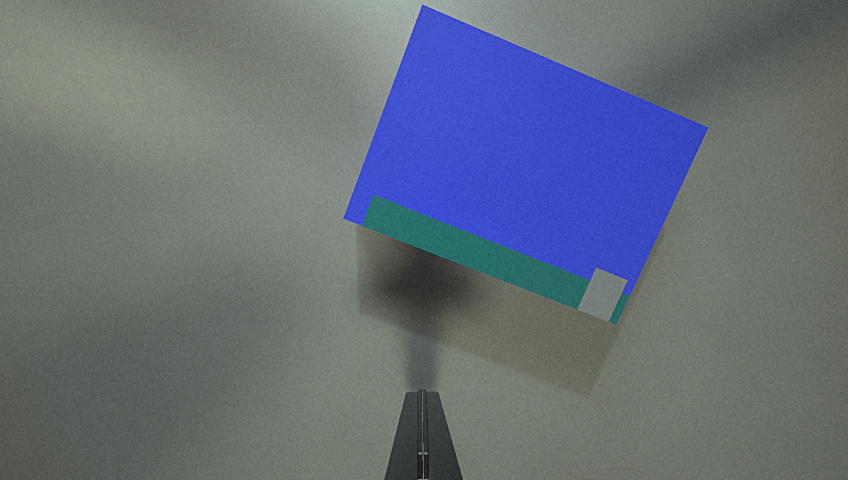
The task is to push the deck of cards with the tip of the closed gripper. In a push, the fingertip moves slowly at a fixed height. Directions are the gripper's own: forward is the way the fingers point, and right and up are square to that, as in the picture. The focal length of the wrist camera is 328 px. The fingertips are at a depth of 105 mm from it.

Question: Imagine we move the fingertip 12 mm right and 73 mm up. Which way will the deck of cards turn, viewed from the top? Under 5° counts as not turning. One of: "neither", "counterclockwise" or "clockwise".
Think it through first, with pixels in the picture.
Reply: The push goes from (422, 399) to (459, 168).
In the picture, it goes mostly up.
The center of mass is at (515, 176).
The push's line passes left of the center of mass.
Pushing up, left of the center of mass, turns it clockwise.
Answer: clockwise
